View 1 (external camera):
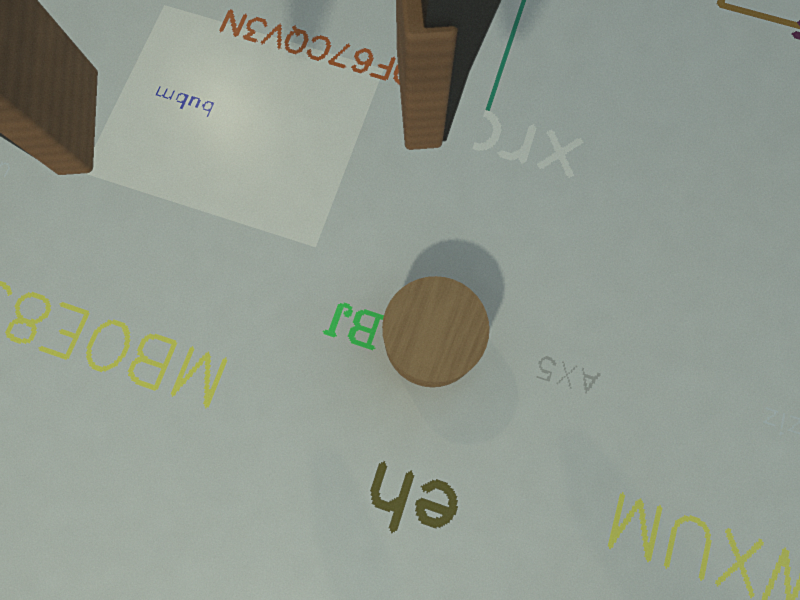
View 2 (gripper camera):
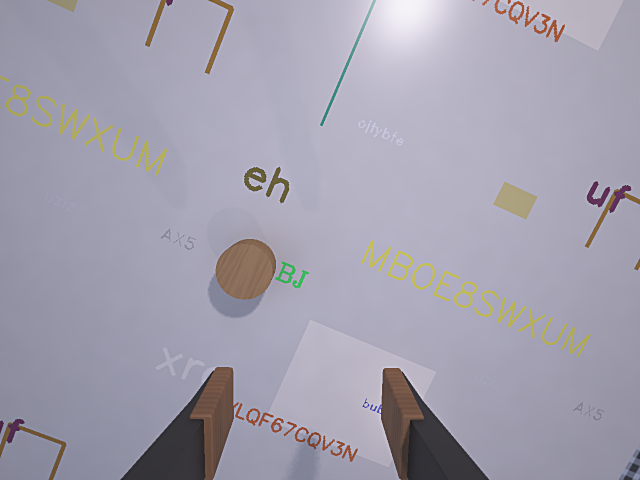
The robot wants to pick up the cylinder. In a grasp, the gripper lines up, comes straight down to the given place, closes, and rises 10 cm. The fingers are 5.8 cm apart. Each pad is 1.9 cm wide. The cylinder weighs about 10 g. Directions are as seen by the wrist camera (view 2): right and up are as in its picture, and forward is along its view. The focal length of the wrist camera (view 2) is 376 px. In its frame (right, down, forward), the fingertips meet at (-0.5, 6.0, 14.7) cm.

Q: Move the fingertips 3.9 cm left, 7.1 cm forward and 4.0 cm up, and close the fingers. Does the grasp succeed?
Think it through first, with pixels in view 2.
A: Open fingertips: (193, 274) and (293, 275)
Their height above the table: 1.3 cm
Way in: clear.
The fingers overlap it by 0.9 cm from their tips.
Width at the pads: 3.1 cm
Once gripped, the pads press on it head-on.
Weight: about 10 g
Center of mass: (247, 268), 0.4 cm horizontally from the middle of where it's gripped
The pads can hold that.
Answer: Yes.
